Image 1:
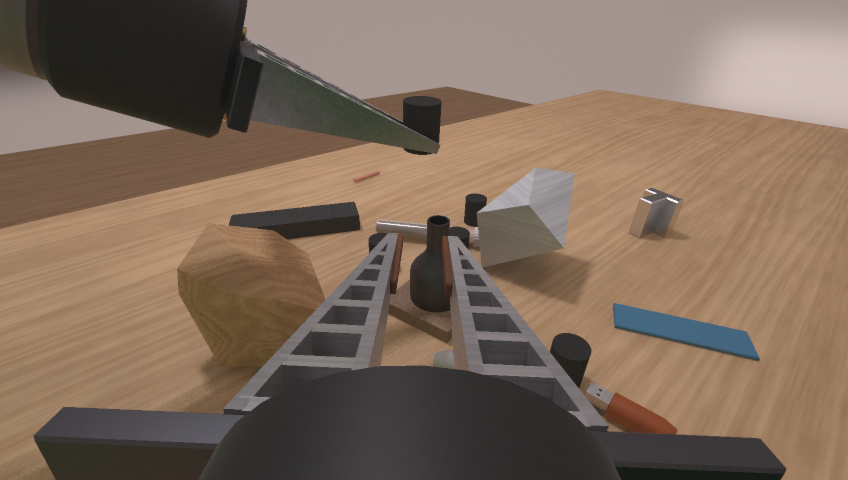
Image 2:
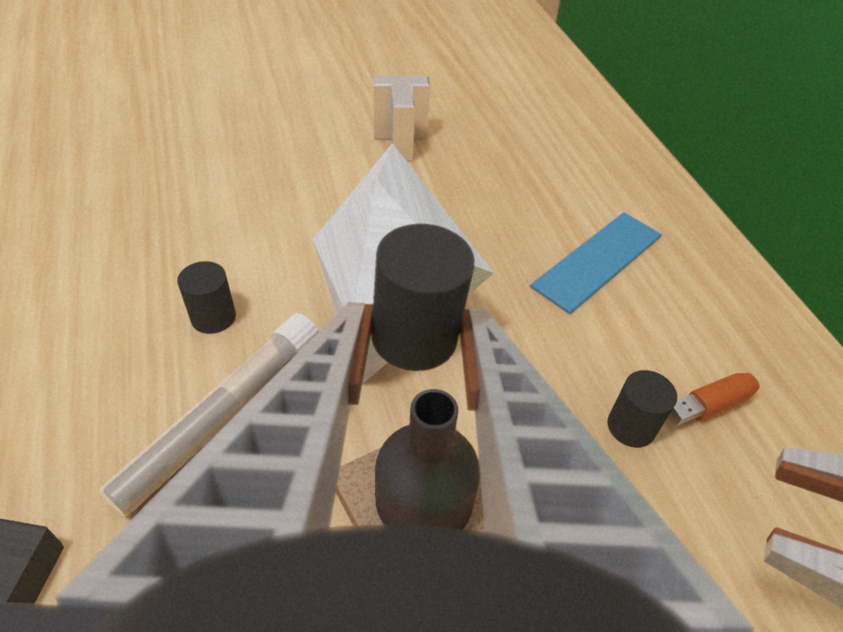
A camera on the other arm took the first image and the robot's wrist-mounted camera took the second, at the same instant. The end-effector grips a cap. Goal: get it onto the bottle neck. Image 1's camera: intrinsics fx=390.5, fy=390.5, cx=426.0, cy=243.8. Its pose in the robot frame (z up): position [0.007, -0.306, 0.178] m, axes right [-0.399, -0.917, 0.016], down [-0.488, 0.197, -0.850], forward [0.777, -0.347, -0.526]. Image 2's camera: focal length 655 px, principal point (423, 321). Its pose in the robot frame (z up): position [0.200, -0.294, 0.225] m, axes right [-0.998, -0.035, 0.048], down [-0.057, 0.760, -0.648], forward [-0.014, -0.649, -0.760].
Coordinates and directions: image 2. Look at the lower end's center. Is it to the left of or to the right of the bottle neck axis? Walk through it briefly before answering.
Lower end at (414, 336), bottle neck at (434, 408)
Gap along the axis ≈ 42.9 mm
Pushed straight on, it lands at (408, 434)
Its miss has a component of 23.7 px to the left
Scale that way ≈ 3.56 px/mm
Offset = 23.7 / 3.56 = 6.7 mm
Final answer: Left
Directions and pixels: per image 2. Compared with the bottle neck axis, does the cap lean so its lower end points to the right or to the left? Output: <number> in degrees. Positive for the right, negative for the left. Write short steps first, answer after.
Lower end at (414, 336)
20 mm back along its center line: (423, 275)
If it were straight, that would be at (418, 275)
The difference has a component of 5.0 px to the right
At about 4.91 px/mm, that's 5.0 / 4.91 = 1.0 mm
Its top leans asin(1.0 / 20) = 3° that way, so its lower end points to the left
Final answer: -3
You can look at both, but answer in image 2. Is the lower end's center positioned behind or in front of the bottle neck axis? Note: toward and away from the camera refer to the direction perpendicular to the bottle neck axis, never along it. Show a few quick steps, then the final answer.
Image 2: lower end at (414, 336), bottle neck at (434, 408)
Image 1: lower end at (420, 148), bottle neck at (438, 220)
Let g be the gap along the axis, d the offset away from image 2's camera, and s the offset to the right in image 2
s ≈ -6.7 mm
In image 2 it looks 15.5 mm out along the axis: 0.55 g + 0.84 d + 0.03 s = 15.5
In image 1 it looks 38.9 mm out along the axis: 0.88 g + 0.19 d - 0.43 s = 38.9
Solving: g = 43.0 mm, d = -9.4 mm
Final answer: In front
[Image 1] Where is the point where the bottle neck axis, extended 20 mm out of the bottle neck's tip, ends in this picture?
(439, 189)
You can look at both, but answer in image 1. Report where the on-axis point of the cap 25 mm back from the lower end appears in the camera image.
(422, 101)
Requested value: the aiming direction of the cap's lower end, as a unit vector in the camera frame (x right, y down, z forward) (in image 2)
[-0.10, 0.65, 0.76]
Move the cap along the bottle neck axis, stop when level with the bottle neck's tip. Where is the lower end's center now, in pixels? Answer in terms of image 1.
(420, 217)
